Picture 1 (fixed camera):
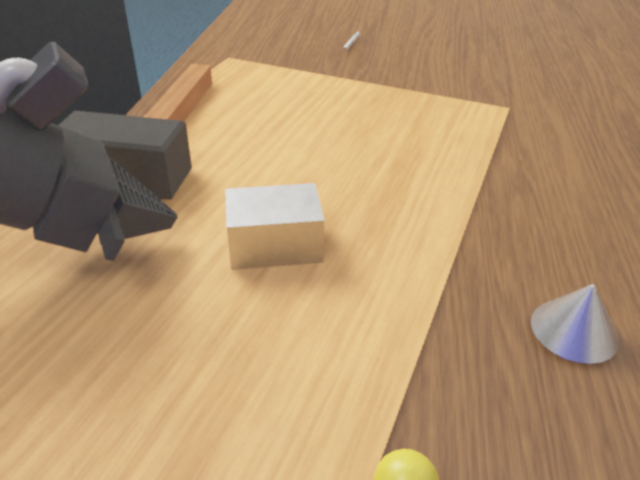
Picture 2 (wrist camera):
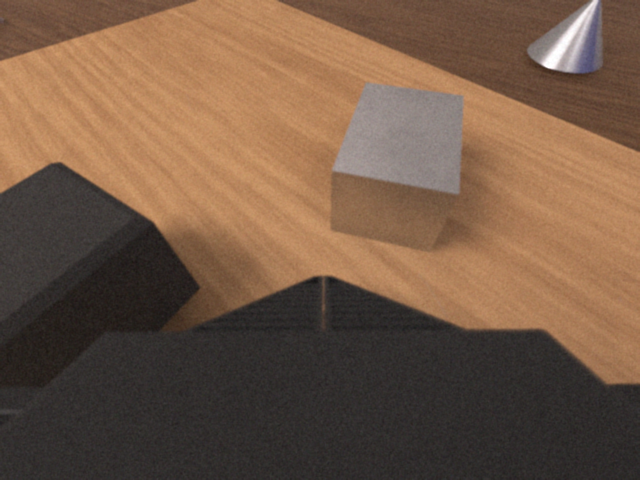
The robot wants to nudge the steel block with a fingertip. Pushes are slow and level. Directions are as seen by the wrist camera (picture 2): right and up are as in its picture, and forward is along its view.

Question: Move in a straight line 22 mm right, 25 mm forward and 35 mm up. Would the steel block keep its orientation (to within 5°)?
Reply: Yes

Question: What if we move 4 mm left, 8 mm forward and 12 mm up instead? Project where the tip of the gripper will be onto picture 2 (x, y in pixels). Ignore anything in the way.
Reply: [312, 254]

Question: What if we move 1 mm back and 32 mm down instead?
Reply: [323, 380]

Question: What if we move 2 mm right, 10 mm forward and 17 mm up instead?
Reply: [329, 241]
